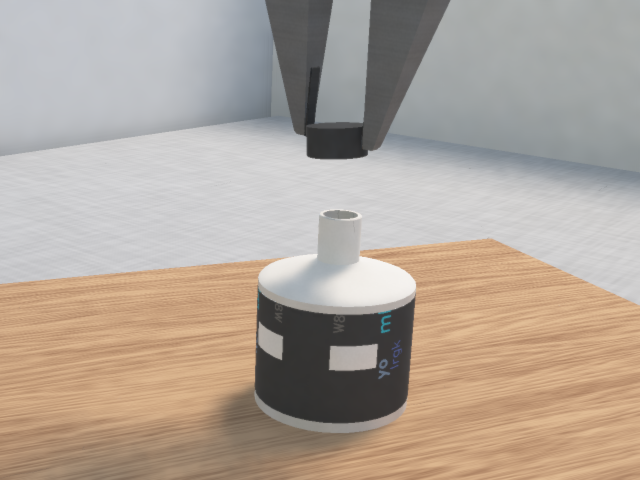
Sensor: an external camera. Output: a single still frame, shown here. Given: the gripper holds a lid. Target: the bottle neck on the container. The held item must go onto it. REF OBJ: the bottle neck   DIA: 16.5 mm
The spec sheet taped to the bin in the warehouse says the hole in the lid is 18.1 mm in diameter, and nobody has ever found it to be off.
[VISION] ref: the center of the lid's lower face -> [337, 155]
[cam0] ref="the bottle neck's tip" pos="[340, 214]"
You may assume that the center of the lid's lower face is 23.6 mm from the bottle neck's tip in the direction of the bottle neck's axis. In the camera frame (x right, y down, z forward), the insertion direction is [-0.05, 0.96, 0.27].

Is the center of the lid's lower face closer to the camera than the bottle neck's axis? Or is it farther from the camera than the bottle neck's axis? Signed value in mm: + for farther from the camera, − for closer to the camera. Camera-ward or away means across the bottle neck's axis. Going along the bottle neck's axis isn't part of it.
-4
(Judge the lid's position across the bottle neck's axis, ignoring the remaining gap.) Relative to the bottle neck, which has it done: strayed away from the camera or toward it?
toward
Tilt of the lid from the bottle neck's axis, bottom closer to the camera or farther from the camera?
closer
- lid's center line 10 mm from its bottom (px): [336, 128]
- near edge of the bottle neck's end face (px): [340, 219]
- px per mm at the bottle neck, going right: 2.6
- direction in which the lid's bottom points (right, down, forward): [0.02, 0.97, 0.22]
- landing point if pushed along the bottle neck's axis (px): [334, 216]
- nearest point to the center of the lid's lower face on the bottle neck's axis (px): [343, 153]
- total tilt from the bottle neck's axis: 5°
